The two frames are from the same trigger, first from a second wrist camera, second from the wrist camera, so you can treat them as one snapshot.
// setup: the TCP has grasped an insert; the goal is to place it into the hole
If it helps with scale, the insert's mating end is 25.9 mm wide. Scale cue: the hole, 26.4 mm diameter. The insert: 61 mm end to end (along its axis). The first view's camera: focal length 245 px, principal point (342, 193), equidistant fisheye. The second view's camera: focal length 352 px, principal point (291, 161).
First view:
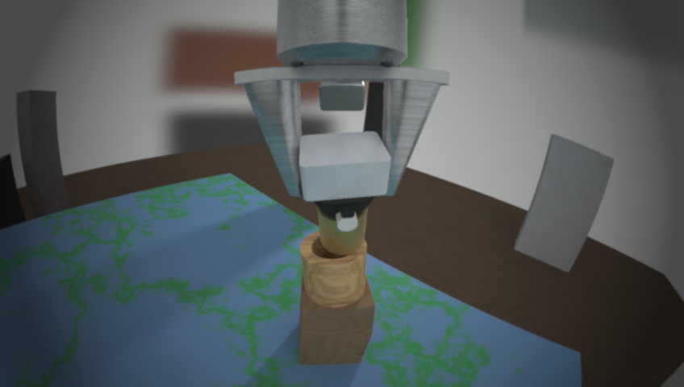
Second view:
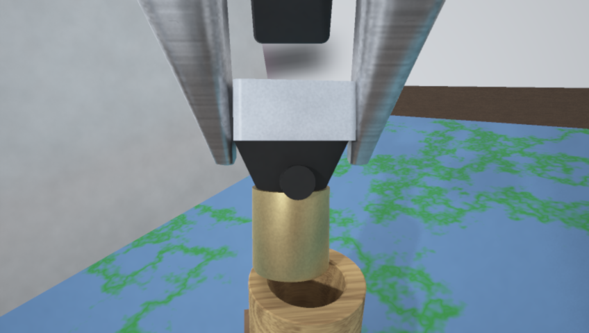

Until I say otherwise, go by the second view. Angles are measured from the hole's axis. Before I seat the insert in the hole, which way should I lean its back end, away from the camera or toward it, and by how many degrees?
Toward the camera, by 17 degrees.
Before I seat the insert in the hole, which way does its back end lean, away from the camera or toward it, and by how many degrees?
Away from the camera, by 17 degrees.
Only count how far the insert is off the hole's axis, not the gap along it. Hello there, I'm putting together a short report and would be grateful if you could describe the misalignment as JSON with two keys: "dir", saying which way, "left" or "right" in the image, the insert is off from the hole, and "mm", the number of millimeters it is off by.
{"dir": "left", "mm": 5.8}
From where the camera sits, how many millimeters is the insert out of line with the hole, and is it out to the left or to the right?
5.8 mm, to the left
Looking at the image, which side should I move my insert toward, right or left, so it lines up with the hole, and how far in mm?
Right, 5.8 mm
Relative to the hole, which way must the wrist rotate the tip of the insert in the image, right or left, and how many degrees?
Left, 2 degrees
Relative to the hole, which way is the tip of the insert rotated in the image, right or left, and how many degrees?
Right, 2 degrees
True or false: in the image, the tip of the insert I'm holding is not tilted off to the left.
True
